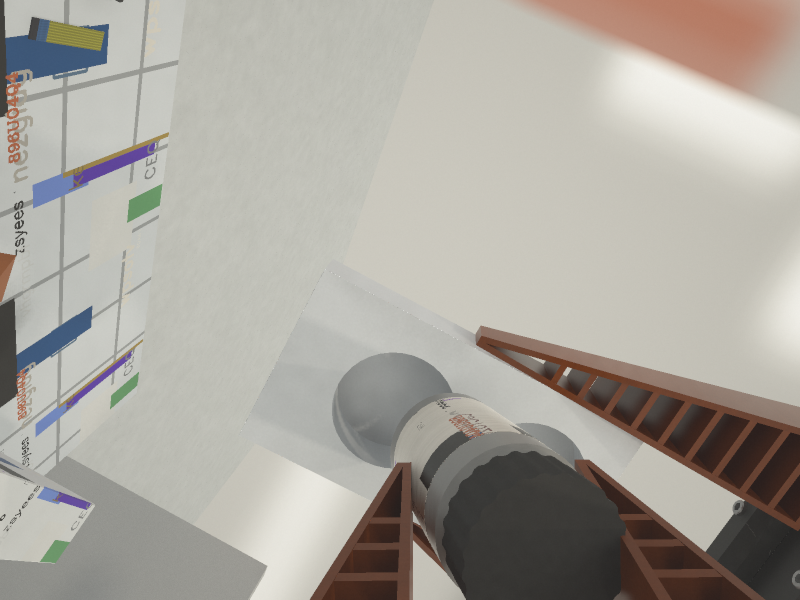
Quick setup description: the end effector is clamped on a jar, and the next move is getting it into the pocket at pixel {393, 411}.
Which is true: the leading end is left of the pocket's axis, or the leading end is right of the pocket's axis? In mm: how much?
14 mm right
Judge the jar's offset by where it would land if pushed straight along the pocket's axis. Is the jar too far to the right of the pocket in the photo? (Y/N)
Y
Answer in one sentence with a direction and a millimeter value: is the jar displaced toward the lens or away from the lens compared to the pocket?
It is displaced 6 mm away from the lens.
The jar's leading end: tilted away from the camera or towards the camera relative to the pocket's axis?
away
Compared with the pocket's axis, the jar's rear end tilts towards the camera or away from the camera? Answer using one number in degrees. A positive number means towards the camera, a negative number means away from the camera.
+9
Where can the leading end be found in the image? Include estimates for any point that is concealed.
(446, 448)
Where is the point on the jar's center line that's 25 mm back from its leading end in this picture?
(476, 482)
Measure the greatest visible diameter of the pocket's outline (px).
124
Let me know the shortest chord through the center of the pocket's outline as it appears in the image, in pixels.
115
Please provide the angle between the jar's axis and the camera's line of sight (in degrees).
23
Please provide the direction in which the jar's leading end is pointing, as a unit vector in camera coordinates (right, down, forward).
[-0.19, -0.05, 0.98]
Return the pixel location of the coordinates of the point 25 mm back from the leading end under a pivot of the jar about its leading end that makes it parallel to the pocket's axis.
(452, 501)
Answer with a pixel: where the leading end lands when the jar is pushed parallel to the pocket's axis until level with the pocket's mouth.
(444, 431)
